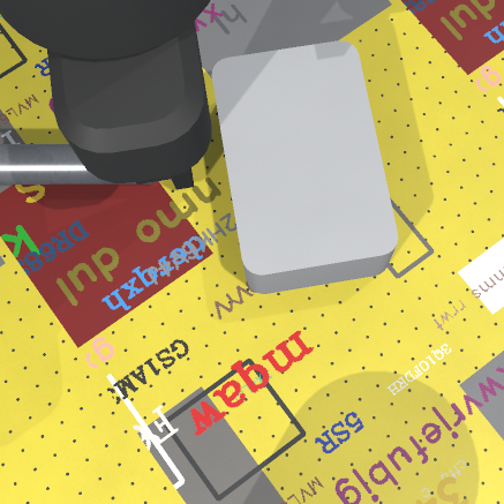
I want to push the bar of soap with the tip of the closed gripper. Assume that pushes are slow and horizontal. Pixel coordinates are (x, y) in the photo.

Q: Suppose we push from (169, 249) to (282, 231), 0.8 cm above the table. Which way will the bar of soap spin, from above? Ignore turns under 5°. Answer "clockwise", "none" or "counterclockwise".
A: counterclockwise
